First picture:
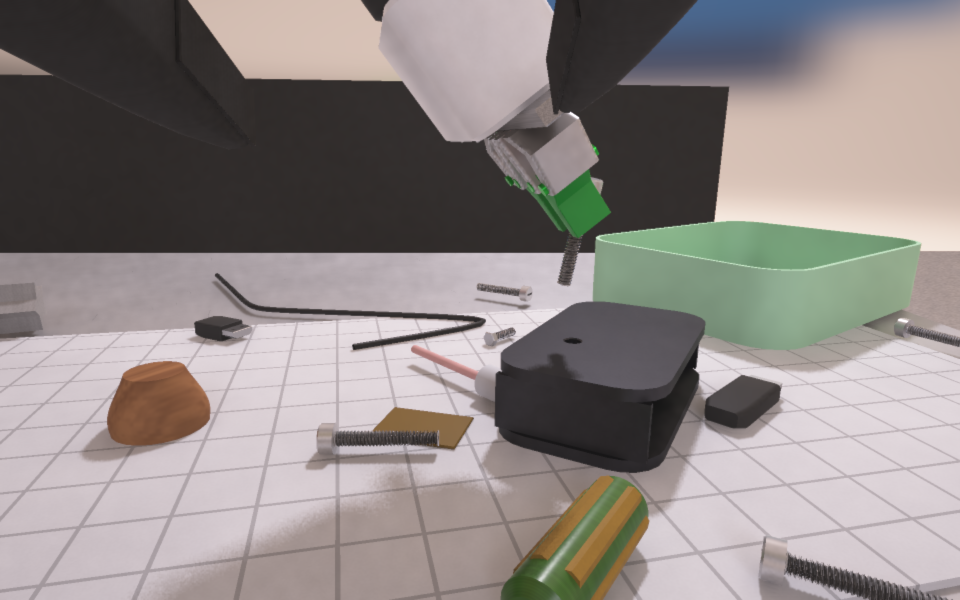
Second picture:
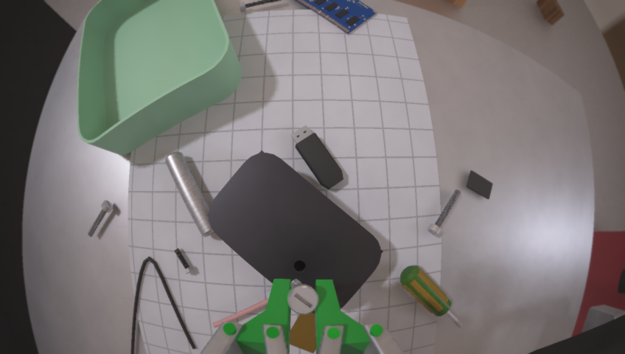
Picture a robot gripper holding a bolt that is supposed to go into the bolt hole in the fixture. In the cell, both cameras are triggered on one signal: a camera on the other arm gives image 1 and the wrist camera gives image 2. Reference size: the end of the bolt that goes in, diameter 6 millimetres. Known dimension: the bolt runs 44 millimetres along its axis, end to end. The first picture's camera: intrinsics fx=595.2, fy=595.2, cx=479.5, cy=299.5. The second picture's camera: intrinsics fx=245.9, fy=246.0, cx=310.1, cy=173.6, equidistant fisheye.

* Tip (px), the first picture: (563,284)
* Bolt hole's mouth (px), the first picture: (572,340)
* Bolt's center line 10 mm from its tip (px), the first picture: (569,260)
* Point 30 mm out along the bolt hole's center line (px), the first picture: (576,270)
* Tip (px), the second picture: (295,284)
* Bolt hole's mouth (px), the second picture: (299,266)
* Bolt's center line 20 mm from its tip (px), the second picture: (298,290)
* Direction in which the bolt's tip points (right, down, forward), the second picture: [-0.12, 0.30, 0.95]
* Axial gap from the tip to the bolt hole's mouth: 24 mm
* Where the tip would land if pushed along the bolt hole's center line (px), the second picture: (296,273)
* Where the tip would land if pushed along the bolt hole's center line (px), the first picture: (561,339)

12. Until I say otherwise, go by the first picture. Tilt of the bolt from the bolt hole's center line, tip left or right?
Left

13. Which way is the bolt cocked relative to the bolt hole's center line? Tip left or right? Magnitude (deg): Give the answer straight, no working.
10 degrees left

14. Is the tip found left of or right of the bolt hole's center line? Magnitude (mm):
5 mm left
